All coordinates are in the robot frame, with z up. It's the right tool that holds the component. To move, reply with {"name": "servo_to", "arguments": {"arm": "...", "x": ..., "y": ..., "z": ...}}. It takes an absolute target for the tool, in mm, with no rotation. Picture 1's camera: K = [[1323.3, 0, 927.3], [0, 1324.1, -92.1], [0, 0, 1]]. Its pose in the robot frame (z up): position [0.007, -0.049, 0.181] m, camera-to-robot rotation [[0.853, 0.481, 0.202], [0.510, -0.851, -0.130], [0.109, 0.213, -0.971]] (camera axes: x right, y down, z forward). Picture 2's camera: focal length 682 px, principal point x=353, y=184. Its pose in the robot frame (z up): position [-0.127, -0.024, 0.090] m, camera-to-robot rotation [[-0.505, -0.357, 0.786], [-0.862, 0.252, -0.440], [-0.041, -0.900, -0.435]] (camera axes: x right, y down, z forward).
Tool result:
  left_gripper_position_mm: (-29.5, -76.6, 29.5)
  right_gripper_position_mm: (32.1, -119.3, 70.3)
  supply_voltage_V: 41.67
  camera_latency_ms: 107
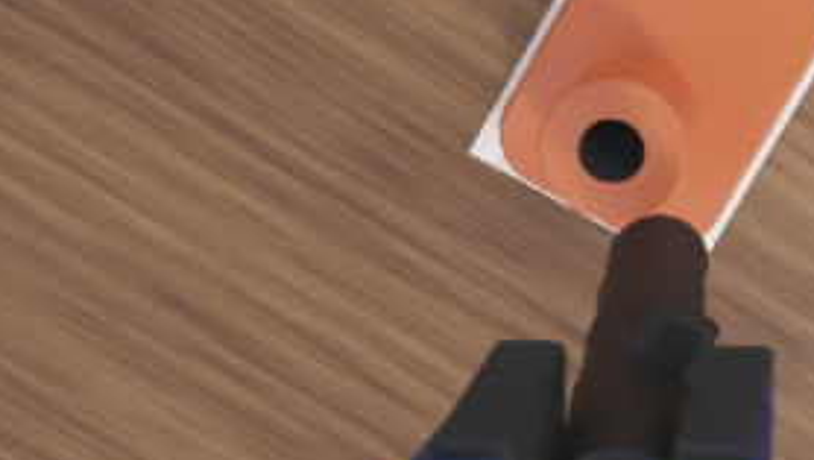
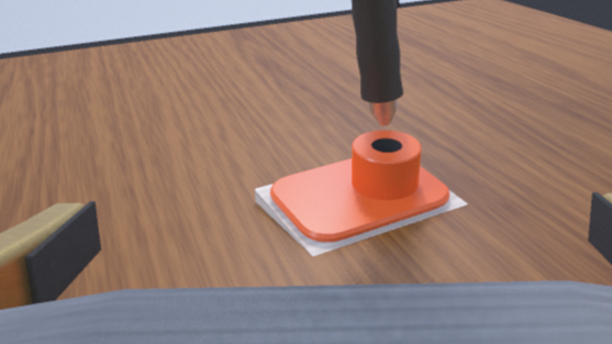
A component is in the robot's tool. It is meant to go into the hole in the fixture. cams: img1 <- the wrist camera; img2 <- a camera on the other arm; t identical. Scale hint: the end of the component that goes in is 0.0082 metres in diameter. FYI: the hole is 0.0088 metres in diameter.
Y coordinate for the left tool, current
-76.6
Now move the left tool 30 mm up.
{"name": "servo_to", "arguments": {"arm": "left", "x": -29.5, "y": -76.6, "z": 59.5}}
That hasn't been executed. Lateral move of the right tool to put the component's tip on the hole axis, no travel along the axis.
{"name": "servo_to", "arguments": {"arm": "right", "x": 20.9, "y": -112.7, "z": 69.0}}
